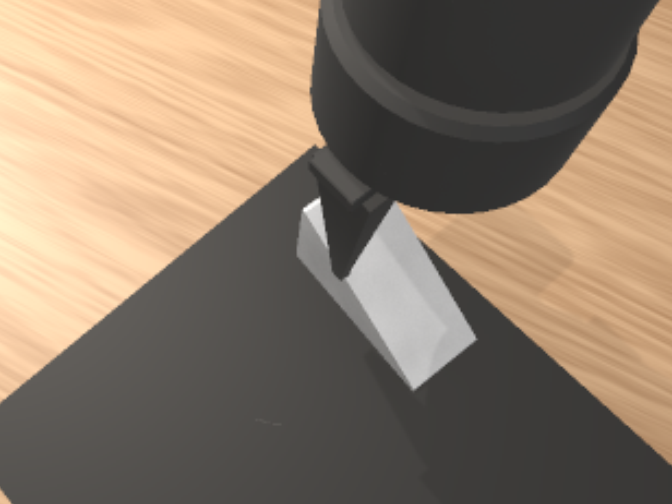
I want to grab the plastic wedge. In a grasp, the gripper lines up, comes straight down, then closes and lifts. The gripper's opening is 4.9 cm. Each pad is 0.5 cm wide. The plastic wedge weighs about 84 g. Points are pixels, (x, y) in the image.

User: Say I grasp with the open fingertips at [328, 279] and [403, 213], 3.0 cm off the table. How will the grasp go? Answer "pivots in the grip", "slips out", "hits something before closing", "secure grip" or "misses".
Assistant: secure grip
